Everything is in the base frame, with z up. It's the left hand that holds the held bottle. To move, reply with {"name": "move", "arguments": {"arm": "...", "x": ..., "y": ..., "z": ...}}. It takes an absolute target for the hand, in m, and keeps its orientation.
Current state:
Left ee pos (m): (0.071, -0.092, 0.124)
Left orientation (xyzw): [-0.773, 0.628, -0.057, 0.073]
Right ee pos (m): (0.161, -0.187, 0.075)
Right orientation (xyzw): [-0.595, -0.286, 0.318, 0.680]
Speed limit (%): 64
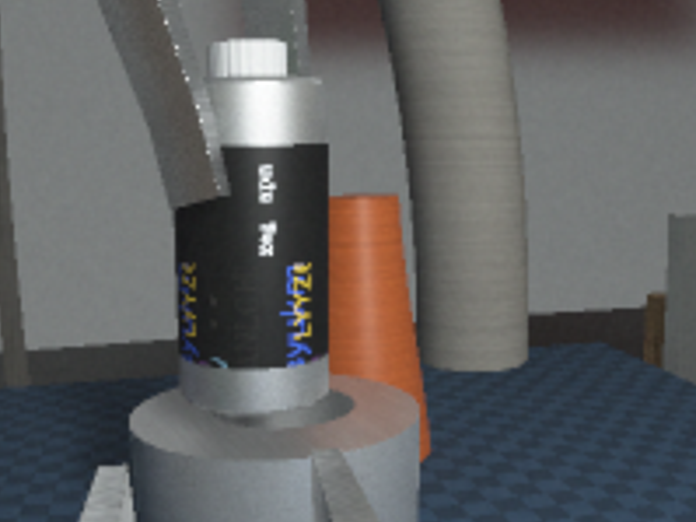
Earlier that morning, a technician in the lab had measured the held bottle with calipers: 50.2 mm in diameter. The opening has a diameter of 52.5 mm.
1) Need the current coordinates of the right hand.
(0.161, -0.187, 0.075)
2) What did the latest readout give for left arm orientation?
[-0.773, 0.628, -0.057, 0.073]
